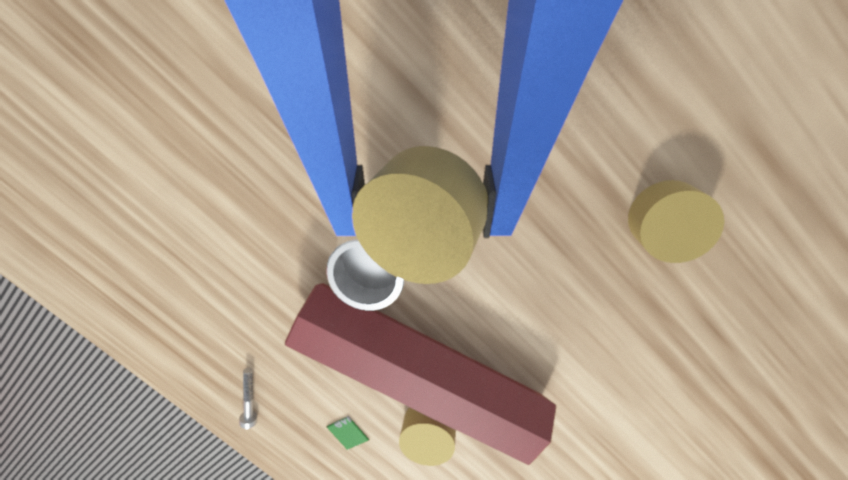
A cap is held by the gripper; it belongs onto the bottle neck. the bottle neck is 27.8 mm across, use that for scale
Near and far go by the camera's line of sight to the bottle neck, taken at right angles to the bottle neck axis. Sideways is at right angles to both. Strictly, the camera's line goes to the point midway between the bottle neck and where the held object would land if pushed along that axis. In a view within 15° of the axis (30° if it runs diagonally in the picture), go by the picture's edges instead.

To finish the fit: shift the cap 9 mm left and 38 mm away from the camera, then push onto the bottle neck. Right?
No. Swing the cap's rear end 6° right and 16° towards the camera, pivoting on its leading end. Then make that move, and guide it straight on.
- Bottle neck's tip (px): [364, 276]
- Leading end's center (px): [432, 200]
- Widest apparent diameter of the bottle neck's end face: 77 px
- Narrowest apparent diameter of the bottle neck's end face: 66 px
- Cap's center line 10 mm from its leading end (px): [420, 217]
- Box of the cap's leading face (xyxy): [380, 145, 488, 247]
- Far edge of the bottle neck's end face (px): [351, 305]
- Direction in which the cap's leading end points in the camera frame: [0.33, -0.54, 0.77]
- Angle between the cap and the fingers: 80°
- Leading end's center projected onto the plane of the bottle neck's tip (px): [435, 192]
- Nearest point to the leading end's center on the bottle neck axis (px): [358, 287]
